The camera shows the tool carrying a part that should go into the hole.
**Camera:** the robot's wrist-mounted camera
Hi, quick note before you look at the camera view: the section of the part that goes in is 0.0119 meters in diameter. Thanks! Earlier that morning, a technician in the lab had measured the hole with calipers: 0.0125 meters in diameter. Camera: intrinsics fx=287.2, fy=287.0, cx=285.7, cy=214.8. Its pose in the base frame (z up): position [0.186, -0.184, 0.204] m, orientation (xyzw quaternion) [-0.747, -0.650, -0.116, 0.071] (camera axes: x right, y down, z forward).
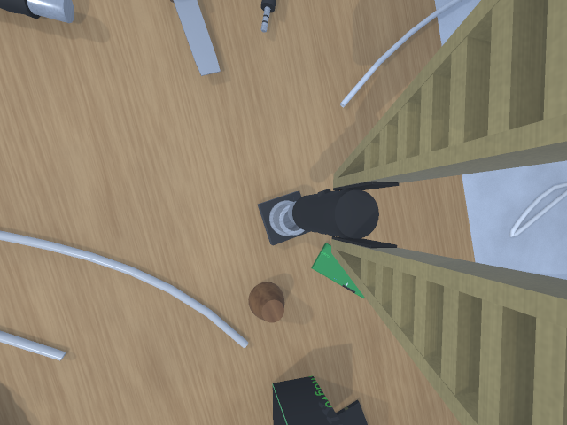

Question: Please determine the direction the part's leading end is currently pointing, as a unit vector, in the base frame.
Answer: [0.03, 0.01, -1.00]
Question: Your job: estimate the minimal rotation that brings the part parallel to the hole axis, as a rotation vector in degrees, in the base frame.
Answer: [0, 2, 0]
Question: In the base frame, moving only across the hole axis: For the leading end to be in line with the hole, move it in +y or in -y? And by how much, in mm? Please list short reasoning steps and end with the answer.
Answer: Move down in the image ≈ 4.0 mm, along [0.96, -0.30, 0.00]
Move away from the camera ≈ 4.6 mm, along [0.30, 0.96, 0.00]
y: 4.0 × -0.3 + 4.6 × 0.96 = 3.2 mm
=> 3.2 mm +y
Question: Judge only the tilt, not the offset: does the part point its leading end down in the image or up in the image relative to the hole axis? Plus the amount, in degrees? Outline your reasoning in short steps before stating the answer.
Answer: Leading end at (299, 212)
50 mm back along its center line: (346, 213)
If it were straight, that would be at (348, 218)
The difference has a component of 4.1 px up in the image
At about 3.17 px/mm, that's 4.1 / 3.17 = 1.3 mm
Its rear end leans asin(1.3 / 50) = 1° that way, so its leading end points down in the image
=> 1° down
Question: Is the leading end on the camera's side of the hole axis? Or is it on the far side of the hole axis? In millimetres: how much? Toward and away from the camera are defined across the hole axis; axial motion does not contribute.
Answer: 4.6 mm to the camera's side
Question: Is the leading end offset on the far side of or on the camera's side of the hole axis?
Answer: camera's side
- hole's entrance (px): (294, 219)
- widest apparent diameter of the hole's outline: 22 px
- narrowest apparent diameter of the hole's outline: 21 px
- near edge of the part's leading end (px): (288, 210)
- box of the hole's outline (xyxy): [283, 208, 305, 230]
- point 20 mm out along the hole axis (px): (306, 222)
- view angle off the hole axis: 17°
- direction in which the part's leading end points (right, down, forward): [-0.25, -0.02, 0.97]
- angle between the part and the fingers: 0°
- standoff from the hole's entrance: 20.5 mm
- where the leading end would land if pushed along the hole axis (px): (287, 211)
